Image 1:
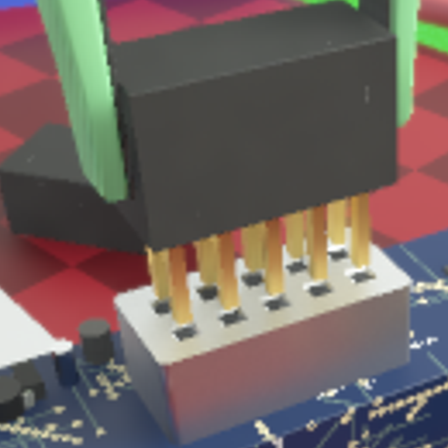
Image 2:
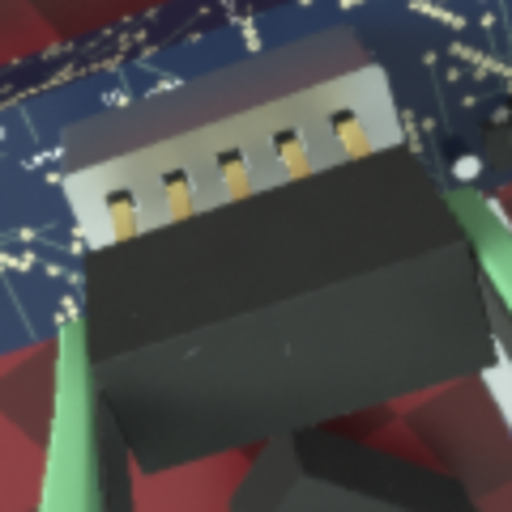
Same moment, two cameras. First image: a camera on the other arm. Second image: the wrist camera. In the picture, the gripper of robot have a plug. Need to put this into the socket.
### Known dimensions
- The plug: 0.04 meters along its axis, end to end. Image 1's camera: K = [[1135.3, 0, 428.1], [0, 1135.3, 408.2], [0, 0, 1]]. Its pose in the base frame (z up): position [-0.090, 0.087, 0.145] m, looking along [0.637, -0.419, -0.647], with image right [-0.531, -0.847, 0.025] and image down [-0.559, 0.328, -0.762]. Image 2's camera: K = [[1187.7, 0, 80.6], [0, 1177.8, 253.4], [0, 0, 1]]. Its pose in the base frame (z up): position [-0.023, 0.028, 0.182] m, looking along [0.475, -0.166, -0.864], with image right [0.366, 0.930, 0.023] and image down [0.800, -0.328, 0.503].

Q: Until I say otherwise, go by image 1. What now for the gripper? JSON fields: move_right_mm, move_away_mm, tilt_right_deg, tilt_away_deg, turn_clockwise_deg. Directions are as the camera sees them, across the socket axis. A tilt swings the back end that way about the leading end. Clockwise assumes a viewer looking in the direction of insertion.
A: {"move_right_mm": 0.0, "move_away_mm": 0.0, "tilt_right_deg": 0, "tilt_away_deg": 0, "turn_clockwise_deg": 0}
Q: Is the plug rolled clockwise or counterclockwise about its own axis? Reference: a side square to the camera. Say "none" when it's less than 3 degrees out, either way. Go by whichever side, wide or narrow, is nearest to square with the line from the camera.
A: counterclockwise
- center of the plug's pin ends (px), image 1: (264, 278)
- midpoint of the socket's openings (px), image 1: (265, 289)
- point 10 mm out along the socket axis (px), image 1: (261, 238)
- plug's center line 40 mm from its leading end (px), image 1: (244, 44)
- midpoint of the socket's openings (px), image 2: (240, 187)
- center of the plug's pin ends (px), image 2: (243, 194)
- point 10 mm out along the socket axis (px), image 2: (251, 221)
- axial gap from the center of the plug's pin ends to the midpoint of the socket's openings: 2 mm
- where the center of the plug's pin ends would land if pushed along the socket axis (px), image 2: (240, 187)
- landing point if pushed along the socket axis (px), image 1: (265, 289)
